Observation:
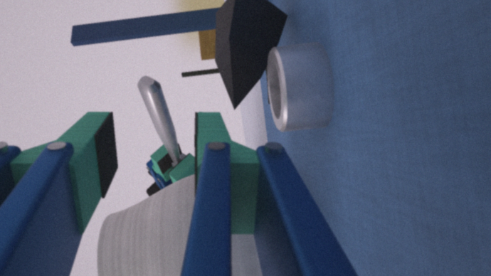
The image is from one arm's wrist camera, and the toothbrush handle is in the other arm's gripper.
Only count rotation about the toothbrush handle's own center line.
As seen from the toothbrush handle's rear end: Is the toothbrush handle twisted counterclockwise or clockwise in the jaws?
Clockwise

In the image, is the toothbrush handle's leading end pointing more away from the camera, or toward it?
Toward

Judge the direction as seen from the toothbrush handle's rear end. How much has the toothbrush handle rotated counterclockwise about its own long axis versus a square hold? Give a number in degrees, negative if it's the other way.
-12
